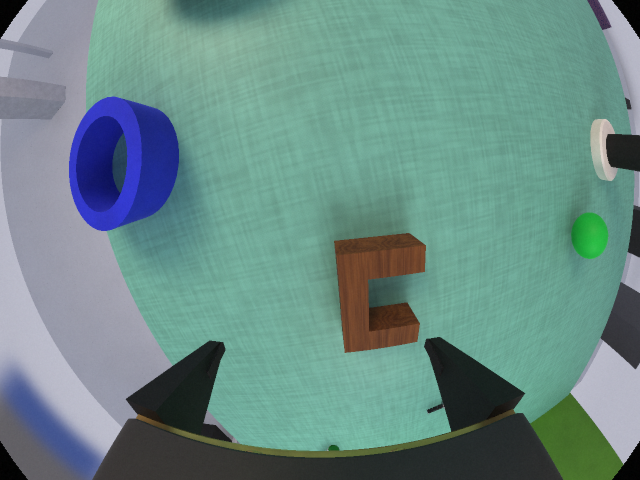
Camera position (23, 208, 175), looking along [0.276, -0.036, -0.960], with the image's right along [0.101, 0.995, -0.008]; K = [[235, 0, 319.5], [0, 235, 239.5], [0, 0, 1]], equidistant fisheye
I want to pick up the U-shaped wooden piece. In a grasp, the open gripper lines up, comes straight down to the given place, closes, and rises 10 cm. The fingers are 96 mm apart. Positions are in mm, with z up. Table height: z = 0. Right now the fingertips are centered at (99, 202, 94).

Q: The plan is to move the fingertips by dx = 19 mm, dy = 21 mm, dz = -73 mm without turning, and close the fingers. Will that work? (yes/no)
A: yes

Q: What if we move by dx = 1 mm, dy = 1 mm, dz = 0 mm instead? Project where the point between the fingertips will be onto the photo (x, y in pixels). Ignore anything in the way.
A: (328, 351)

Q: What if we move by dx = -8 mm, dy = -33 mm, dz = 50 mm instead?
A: (215, 434)

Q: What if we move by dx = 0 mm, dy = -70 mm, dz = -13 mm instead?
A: (199, 334)

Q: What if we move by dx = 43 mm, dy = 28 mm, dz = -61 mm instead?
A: (365, 333)

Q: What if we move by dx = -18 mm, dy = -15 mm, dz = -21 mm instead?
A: (290, 296)

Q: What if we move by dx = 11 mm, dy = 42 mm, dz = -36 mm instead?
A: (394, 315)

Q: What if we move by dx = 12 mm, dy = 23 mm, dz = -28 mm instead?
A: (365, 329)
